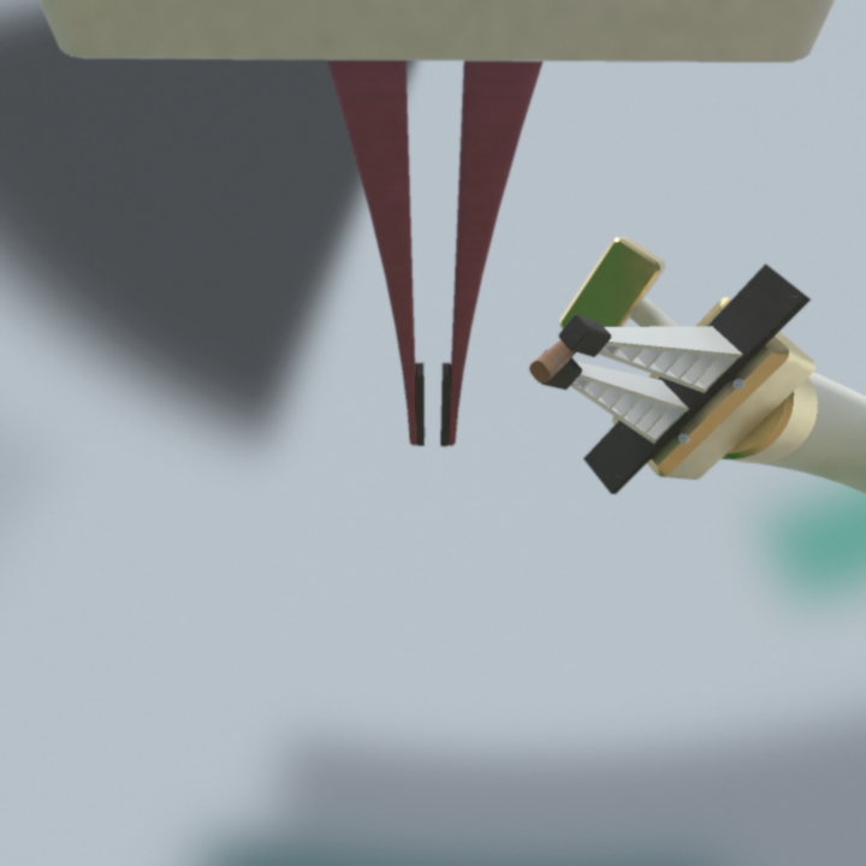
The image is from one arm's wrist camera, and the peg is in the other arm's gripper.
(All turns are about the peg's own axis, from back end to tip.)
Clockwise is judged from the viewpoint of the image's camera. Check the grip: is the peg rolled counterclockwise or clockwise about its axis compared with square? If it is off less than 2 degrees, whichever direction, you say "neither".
Clockwise
